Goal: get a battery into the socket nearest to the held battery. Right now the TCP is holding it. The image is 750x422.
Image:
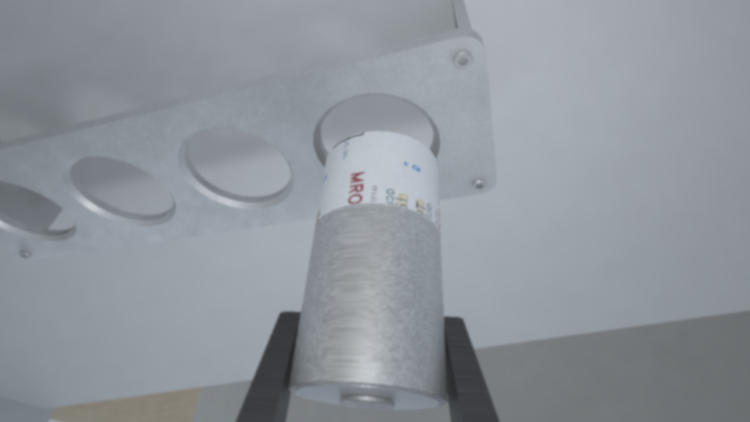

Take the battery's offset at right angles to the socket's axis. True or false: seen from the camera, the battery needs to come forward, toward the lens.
True
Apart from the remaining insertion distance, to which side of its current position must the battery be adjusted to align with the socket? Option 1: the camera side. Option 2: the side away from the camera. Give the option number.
1
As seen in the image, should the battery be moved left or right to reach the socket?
Left
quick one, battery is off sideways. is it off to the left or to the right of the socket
to the right
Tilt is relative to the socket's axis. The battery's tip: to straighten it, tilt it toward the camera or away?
Away, by 7.2°.
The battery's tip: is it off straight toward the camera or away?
Toward, by 7.2°.
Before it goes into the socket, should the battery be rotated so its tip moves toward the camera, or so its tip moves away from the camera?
It should be rotated so its tip moves away from the camera.
